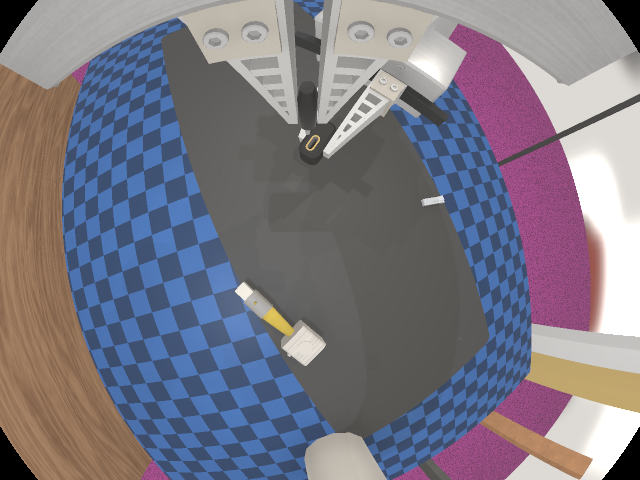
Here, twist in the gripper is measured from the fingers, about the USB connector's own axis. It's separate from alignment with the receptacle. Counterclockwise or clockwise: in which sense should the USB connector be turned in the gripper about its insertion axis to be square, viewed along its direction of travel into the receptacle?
Counterclockwise
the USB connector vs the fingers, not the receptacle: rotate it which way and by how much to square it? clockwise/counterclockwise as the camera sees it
counterclockwise, 7°
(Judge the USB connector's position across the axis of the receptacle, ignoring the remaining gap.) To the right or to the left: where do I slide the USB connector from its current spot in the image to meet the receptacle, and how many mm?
To the right, 2.7 mm
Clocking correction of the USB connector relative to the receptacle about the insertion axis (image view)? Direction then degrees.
CW 27 deg
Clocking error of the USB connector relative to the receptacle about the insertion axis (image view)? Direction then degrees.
CCW 27 deg
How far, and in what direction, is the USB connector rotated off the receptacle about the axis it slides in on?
27 degrees counterclockwise
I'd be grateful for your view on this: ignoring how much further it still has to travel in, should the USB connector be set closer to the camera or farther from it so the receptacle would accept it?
closer
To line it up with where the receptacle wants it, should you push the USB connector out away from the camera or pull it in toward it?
Pull in
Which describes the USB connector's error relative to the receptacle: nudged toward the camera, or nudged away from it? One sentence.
It's nudged away from the camera.
